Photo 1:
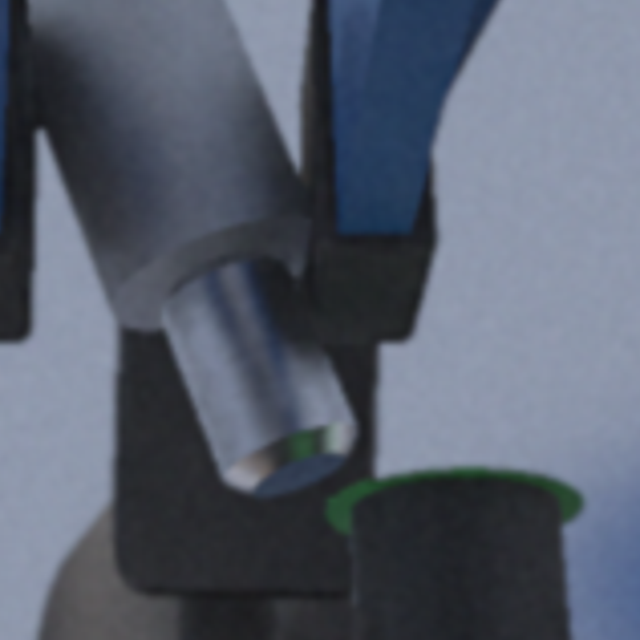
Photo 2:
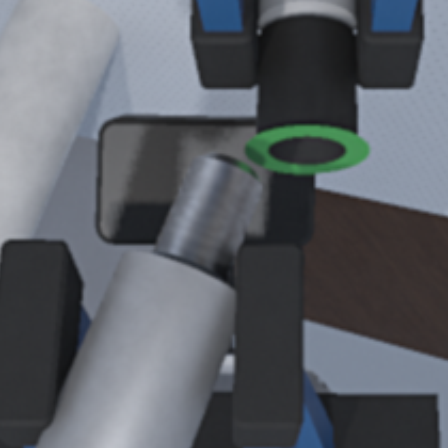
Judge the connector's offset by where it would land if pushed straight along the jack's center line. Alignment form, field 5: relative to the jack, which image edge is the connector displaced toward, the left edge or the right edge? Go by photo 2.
Left edge
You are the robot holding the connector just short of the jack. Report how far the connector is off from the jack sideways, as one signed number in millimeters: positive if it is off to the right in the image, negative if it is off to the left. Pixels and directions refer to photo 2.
-8.8 mm
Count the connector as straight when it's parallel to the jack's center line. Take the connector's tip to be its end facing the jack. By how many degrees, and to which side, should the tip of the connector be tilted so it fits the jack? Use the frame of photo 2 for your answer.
20° to the left
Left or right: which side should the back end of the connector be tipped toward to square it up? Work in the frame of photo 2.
Right
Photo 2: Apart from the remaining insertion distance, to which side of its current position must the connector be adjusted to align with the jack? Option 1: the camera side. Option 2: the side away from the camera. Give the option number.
2
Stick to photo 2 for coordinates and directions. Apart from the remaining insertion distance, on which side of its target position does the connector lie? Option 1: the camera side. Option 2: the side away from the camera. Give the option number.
1
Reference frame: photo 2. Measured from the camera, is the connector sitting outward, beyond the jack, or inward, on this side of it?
Inward
